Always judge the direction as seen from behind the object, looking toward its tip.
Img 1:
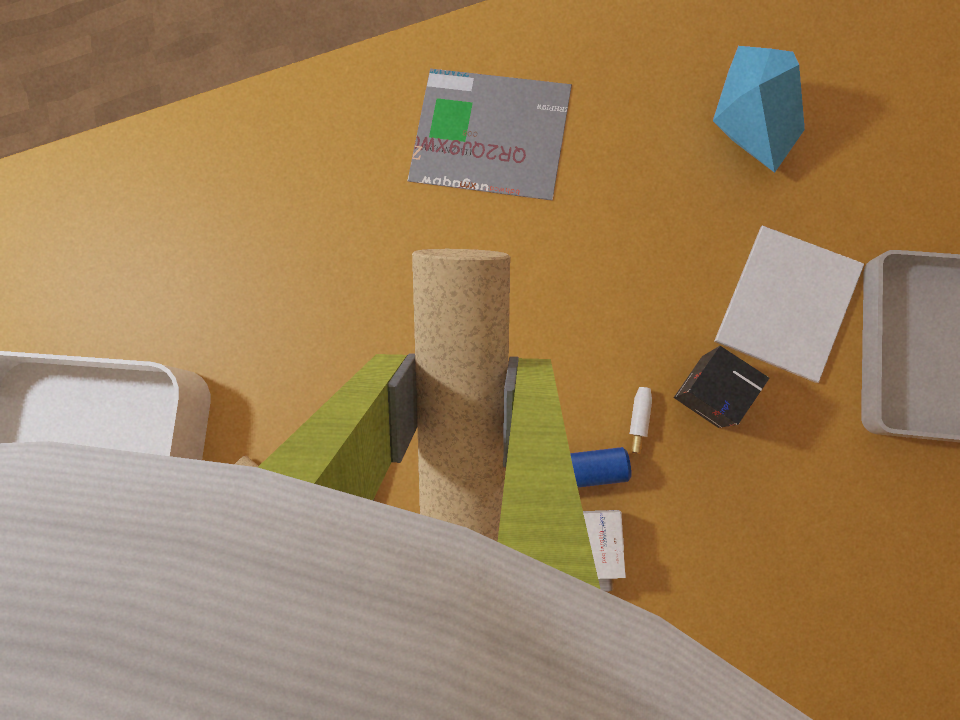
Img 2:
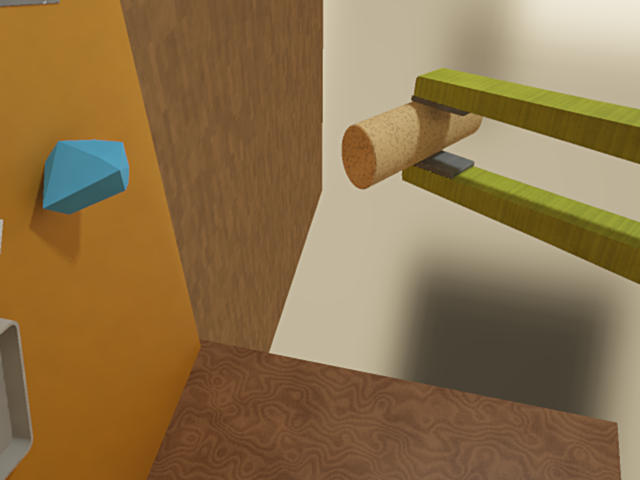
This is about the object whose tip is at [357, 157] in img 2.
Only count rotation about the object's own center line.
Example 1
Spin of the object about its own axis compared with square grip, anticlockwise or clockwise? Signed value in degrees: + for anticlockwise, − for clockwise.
-14

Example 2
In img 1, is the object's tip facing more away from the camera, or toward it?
away
